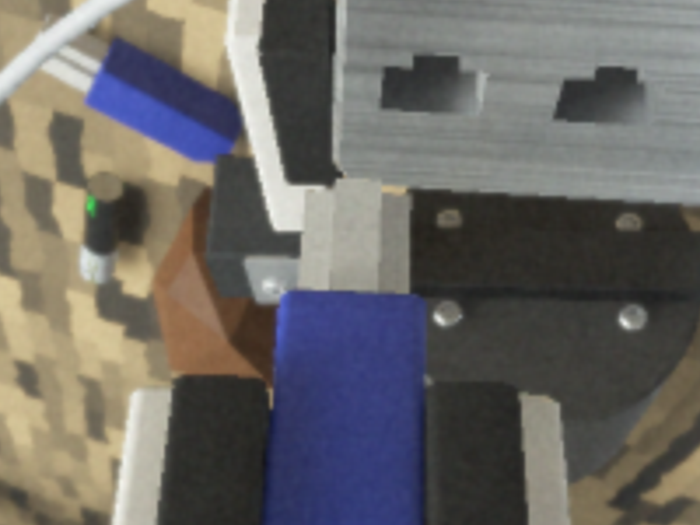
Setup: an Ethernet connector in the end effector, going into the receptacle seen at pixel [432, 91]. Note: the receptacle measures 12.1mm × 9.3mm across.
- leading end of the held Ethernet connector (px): (357, 209)
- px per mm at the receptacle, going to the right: 8.5
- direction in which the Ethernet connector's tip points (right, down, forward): [0.03, -0.87, 0.50]
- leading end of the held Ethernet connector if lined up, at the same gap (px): (432, 194)
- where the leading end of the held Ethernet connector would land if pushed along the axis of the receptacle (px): (362, 107)
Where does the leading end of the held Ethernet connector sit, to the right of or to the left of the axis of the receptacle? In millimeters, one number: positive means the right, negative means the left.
-8.3
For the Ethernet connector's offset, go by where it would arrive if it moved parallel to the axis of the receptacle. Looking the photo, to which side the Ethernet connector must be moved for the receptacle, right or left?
Right
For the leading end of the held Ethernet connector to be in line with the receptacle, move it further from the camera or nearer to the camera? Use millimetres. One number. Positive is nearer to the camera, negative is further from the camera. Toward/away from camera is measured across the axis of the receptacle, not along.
2.8
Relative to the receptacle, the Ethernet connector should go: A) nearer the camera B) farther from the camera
A
